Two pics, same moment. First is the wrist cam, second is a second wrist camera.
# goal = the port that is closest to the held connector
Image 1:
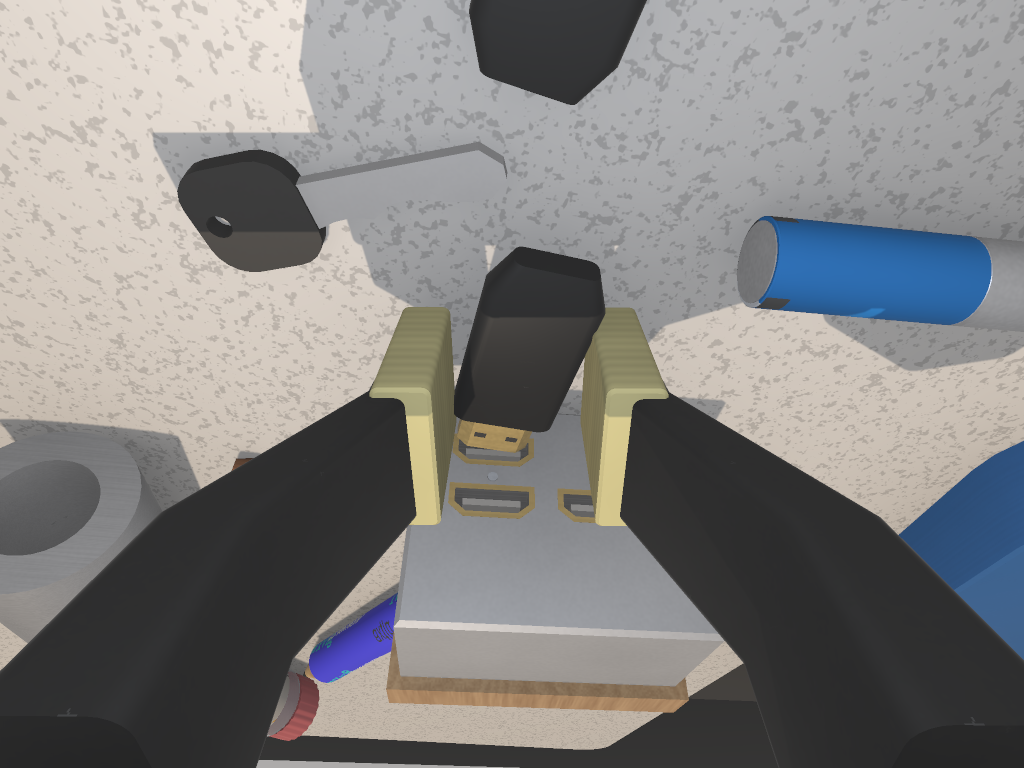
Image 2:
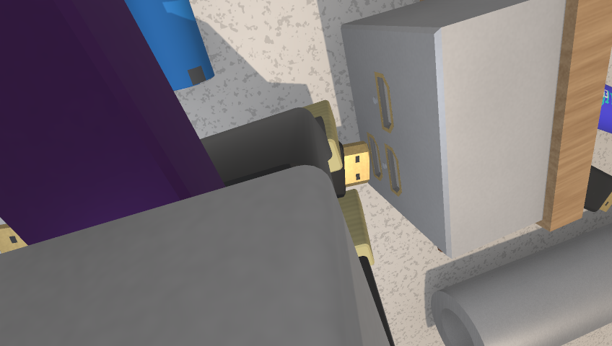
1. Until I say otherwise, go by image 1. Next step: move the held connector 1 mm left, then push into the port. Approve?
No. That move goes the wrong way. Swing the held connector's tail end 8.4° left and 2.5° towards the camera, pivoting on its leading end. Move the held connector 1 mm right. Then guide it straight in.
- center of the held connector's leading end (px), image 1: (491, 441)
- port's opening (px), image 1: (493, 450)
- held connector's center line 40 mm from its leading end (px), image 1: (548, 288)
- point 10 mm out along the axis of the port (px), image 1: (497, 420)
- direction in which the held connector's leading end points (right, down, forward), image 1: [-0.24, 0.65, 0.72]
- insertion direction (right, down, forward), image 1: [-0.10, 0.65, 0.76]
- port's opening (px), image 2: (375, 158)
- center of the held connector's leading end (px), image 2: (367, 162)
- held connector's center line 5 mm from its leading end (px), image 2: (352, 165)
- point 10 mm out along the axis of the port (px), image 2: (347, 168)
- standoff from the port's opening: 3 mm
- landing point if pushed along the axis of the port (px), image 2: (375, 159)
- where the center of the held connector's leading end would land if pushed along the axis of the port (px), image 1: (490, 449)
